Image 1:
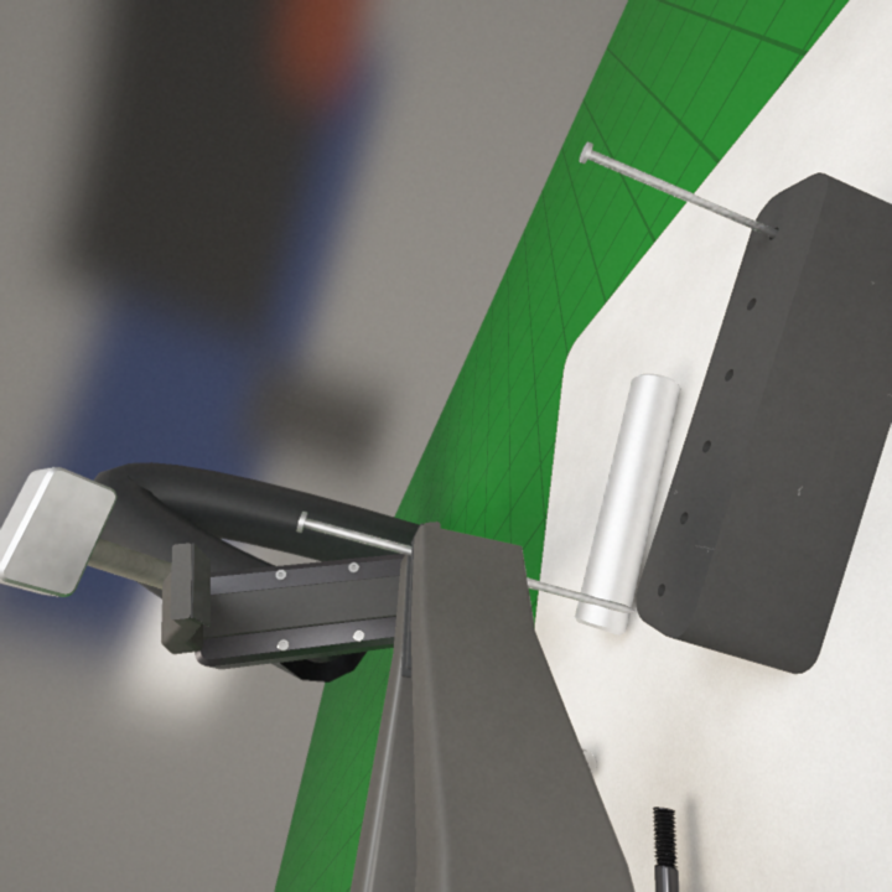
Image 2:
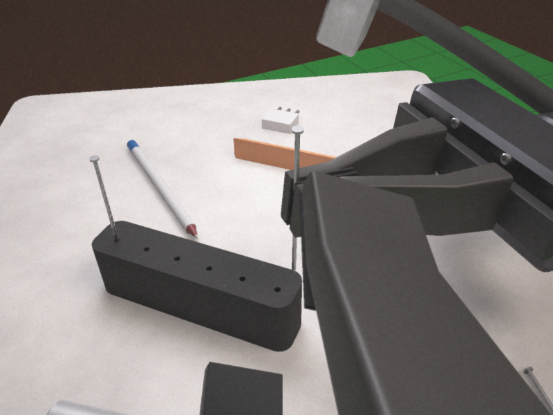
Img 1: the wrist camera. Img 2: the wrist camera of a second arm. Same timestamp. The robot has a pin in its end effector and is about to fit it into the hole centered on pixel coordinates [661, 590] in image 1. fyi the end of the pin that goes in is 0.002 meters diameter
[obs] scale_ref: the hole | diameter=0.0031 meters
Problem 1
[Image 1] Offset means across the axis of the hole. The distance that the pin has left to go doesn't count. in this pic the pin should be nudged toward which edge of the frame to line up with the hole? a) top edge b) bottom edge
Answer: a
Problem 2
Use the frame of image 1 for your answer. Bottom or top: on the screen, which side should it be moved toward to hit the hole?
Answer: top
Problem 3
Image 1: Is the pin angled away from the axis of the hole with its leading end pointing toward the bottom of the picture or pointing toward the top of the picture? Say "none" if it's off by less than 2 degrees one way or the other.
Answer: none
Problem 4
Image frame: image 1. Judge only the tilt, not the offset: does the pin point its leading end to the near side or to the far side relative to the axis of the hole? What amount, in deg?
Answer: 2 degrees to the near side
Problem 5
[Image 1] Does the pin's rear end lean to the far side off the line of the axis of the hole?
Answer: Yes
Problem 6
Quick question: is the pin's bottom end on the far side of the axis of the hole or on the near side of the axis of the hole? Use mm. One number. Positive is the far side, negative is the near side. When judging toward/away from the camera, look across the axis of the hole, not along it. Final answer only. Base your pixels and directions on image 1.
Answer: -5
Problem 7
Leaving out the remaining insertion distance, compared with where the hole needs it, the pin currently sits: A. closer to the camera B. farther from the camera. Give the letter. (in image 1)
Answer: A
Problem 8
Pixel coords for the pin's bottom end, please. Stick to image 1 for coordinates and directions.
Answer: (636, 612)
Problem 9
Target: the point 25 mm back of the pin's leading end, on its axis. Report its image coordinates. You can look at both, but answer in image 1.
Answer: (534, 584)
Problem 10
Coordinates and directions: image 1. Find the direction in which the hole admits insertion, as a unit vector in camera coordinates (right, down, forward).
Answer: [0.94, 0.31, 0.16]
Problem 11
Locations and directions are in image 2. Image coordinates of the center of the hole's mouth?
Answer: (277, 289)
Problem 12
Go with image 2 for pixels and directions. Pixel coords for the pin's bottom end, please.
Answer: (293, 272)
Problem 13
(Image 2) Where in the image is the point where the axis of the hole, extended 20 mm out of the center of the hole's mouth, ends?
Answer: (276, 259)
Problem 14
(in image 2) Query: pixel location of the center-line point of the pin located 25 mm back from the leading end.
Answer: (294, 234)
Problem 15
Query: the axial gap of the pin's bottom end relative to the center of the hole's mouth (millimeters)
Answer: 8
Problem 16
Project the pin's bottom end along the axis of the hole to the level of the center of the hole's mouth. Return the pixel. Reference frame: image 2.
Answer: (293, 284)
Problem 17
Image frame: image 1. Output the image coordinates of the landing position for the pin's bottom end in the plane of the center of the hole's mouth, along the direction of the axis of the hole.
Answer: (666, 621)
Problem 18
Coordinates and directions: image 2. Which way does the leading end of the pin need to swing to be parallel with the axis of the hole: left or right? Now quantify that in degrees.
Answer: 1 degree right
